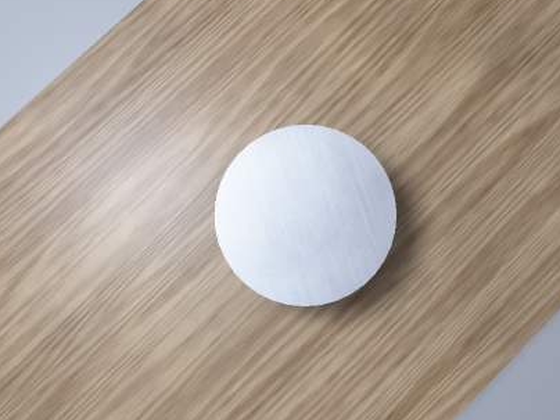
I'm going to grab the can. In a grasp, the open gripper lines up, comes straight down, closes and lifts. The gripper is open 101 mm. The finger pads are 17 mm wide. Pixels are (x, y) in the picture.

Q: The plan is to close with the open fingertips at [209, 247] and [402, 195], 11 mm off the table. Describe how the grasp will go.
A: It's held firmly, and lifts cleanly.
